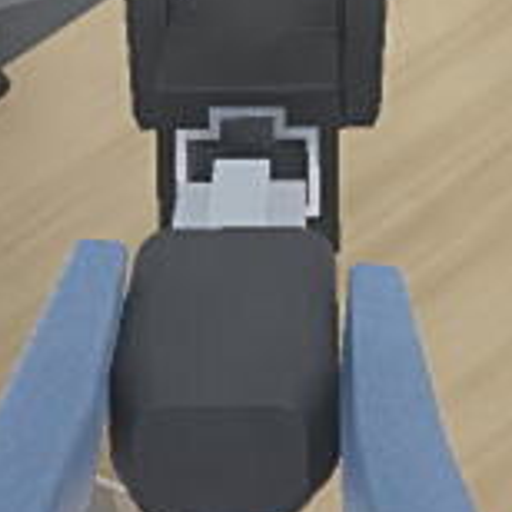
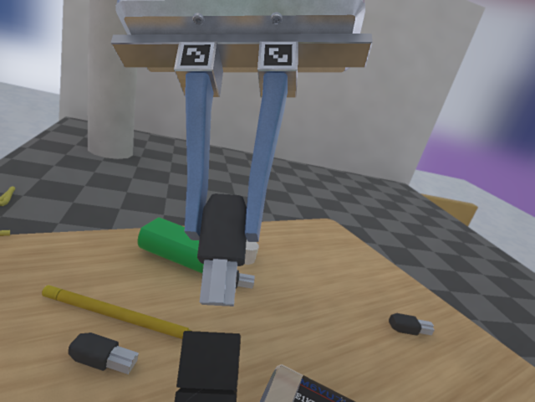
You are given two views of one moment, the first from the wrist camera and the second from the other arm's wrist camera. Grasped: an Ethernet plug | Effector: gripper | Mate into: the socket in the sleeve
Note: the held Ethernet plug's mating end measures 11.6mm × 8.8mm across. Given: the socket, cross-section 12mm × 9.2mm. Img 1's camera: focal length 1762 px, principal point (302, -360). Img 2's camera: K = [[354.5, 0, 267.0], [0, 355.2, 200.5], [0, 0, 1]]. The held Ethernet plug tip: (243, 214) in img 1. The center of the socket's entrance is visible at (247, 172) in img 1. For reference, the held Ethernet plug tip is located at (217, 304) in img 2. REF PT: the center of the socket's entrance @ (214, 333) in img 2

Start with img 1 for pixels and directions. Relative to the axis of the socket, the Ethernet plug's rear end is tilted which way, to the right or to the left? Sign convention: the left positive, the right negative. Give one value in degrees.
0
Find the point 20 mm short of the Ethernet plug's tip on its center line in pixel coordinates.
(233, 321)
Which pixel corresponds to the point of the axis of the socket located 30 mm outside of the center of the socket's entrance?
(233, 327)
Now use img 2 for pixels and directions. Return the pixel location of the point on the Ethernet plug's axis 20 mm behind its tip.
(222, 248)
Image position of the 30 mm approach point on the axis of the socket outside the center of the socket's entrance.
(222, 247)
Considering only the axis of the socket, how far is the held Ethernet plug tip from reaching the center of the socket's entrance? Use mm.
9 mm
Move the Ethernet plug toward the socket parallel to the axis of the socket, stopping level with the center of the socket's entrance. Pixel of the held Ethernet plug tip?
(214, 333)
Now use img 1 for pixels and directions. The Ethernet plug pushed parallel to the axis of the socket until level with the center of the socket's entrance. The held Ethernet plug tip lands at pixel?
(247, 172)
